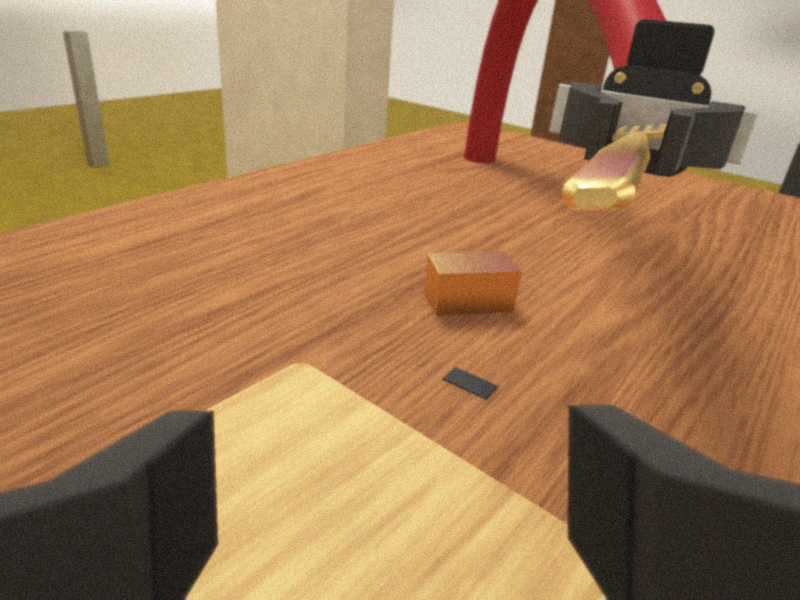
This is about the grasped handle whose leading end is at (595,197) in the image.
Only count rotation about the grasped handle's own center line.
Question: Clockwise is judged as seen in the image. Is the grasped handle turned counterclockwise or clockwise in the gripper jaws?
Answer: counterclockwise

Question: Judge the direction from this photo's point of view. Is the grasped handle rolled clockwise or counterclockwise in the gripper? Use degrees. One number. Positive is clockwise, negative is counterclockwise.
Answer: -13.2

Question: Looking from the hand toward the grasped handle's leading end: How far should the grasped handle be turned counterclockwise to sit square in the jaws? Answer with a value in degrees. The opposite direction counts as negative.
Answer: 13.2

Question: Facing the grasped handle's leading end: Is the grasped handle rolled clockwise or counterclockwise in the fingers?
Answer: counterclockwise
